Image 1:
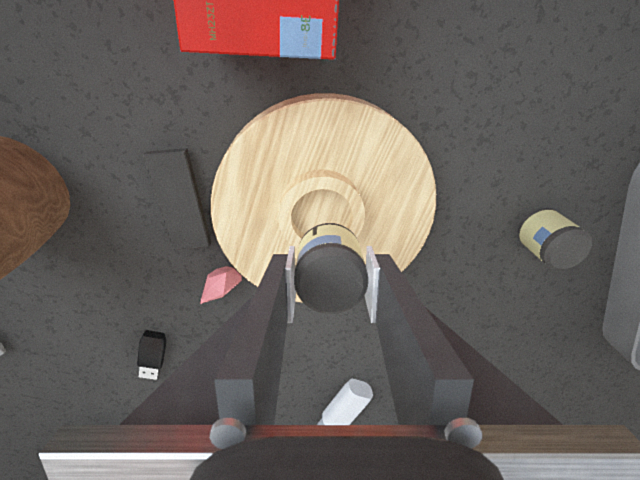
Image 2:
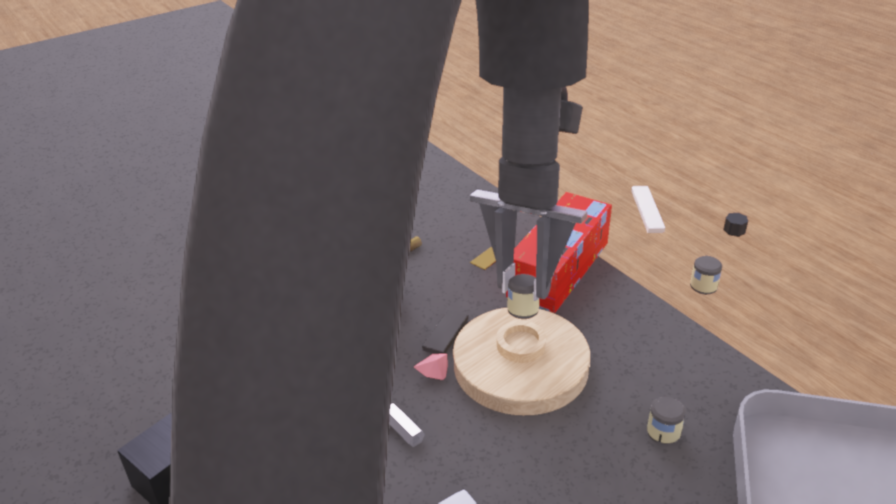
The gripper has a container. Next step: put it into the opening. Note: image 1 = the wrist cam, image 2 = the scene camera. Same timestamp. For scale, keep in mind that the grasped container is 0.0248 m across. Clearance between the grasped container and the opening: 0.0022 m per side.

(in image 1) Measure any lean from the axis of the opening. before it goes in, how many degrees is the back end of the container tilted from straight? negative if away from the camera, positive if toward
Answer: +10°

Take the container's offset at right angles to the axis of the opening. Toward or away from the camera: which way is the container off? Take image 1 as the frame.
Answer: Away from the camera

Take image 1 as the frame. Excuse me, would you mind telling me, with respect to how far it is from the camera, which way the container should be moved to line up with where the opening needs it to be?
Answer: Nearer the camera
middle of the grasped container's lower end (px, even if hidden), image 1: (329, 250)
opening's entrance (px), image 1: (321, 218)
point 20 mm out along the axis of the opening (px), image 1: (325, 239)
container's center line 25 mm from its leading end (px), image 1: (330, 278)
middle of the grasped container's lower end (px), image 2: (522, 312)
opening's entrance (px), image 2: (521, 336)
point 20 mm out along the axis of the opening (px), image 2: (522, 318)
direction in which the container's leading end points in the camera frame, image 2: [0.00, 0.90, 0.43]
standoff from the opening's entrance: 27 mm
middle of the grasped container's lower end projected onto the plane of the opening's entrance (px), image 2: (521, 337)
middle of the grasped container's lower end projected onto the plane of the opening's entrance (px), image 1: (323, 220)
